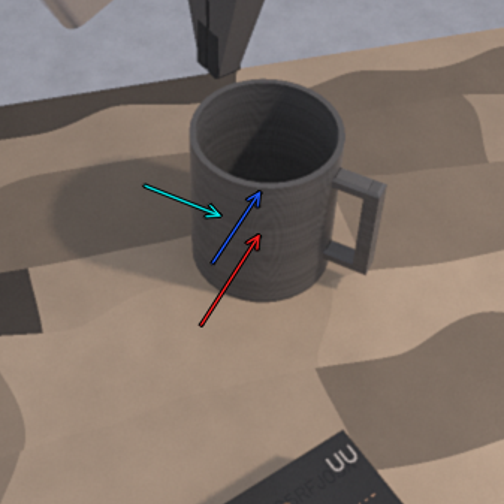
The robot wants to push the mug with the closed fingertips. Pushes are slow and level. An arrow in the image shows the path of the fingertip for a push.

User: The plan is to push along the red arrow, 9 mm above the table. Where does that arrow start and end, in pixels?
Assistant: From (201, 324) to (258, 236)

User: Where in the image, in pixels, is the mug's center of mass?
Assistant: (272, 204)

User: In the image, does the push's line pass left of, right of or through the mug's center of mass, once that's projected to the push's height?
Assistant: Left of it

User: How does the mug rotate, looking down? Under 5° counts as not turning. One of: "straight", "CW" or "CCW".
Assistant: CW
